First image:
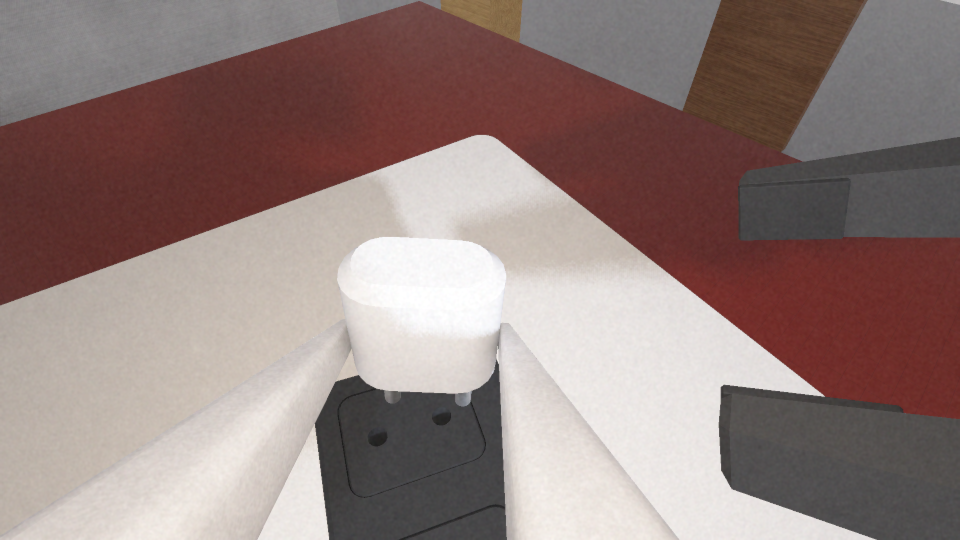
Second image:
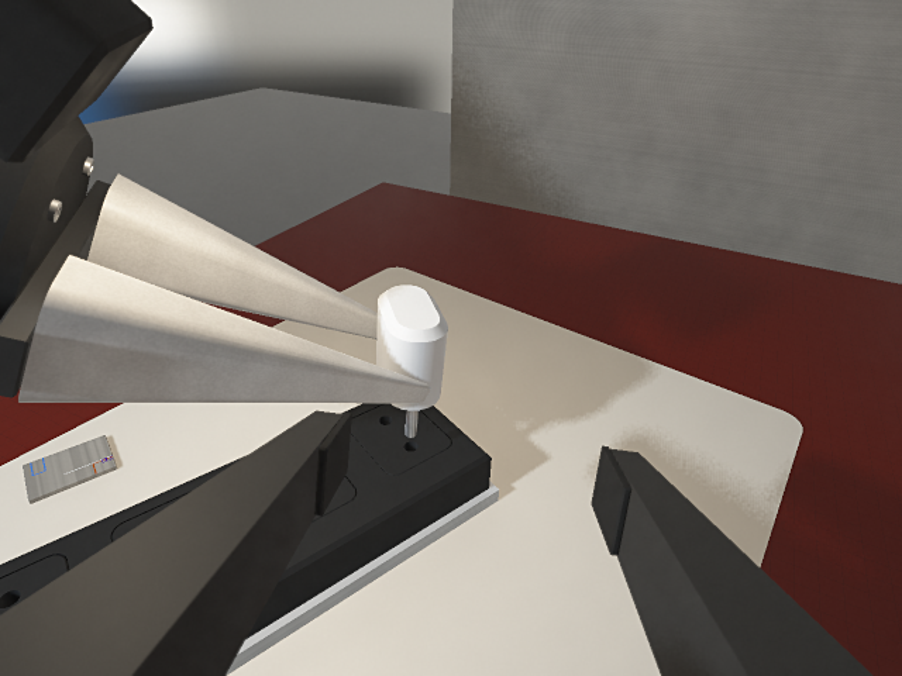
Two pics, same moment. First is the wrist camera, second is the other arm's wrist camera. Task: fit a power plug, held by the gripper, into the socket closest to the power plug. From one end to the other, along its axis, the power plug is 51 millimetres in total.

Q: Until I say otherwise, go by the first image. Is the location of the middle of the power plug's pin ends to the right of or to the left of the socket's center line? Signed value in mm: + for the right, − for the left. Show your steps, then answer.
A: Tip at (428, 398), socket at (410, 426)
Gap along the axis ≈ 13.2 mm
Pushed straight in, it lands at (431, 420)
Its miss has a component of 21.6 px to the right
Scale that way ≈ 3.48 px/mm
Offset = 21.6 / 3.48 = 6.2 mm
So: 6.2
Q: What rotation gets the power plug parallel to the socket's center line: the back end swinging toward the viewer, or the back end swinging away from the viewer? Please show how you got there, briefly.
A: If it were straight, the power plug would be seen about 28° from end-on
It's seen about 32° from end-on
Its back end leans 32 - 28 = 4° away from the viewer, so its tip points toward the viewer
So: Toward
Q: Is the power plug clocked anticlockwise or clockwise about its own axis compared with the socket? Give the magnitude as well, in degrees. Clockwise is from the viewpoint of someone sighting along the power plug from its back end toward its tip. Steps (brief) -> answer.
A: Across its tip, its midline runs from (385, 397) to (470, 400)
Matched to the socket, that would run from (385, 410) to (468, 387)
So it's rolled about 20° clockwise
So: 20° clockwise
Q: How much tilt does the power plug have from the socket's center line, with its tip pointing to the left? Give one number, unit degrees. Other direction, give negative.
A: 3
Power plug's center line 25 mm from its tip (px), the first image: (425, 341)
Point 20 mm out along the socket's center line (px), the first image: (402, 392)
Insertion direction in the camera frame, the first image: [-0.02, 0.68, 0.74]
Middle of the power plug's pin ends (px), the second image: (404, 417)
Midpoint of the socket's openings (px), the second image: (398, 433)
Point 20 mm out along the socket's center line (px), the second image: (396, 395)
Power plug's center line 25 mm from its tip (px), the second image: (408, 366)
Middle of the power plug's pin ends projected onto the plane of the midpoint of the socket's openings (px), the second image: (405, 442)
